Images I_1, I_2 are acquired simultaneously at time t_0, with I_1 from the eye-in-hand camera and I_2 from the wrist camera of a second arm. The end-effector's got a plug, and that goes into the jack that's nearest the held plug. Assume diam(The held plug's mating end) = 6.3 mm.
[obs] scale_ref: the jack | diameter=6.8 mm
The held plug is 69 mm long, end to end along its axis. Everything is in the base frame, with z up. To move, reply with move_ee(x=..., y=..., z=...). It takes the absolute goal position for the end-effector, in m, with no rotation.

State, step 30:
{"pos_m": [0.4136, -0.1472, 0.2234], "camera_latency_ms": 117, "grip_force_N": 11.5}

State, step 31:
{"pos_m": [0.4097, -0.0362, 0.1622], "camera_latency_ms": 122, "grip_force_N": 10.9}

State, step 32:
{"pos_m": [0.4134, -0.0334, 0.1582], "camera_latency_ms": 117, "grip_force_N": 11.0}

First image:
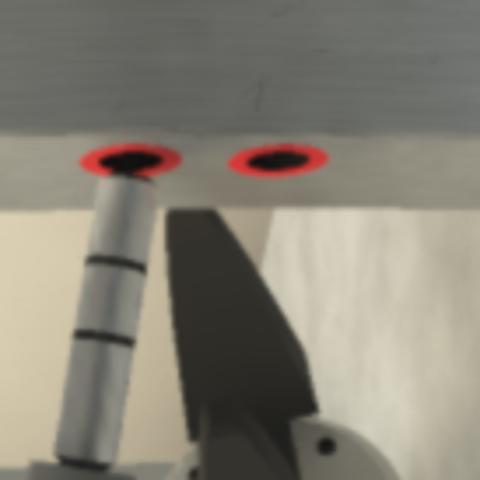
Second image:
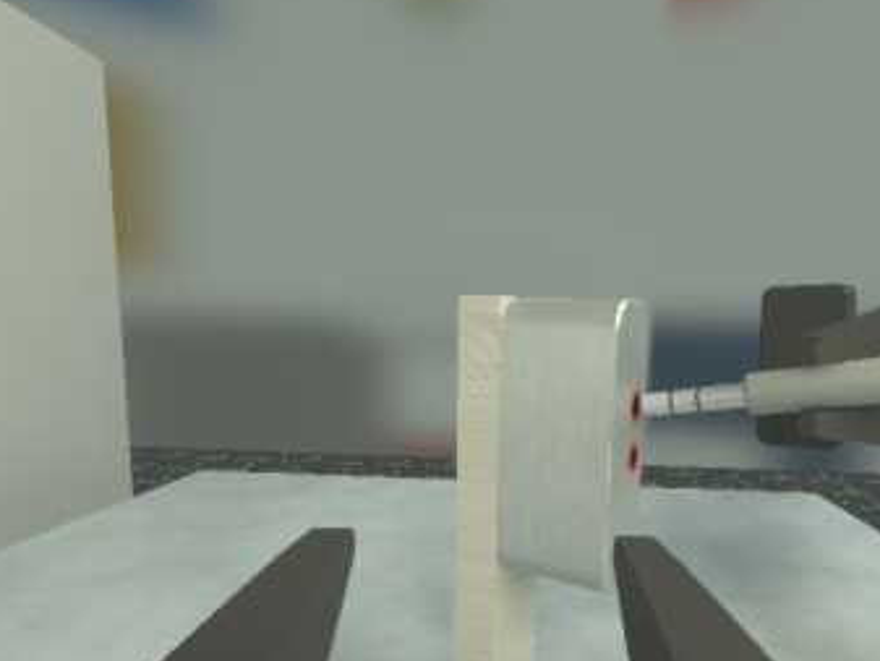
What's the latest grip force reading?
11.0 N
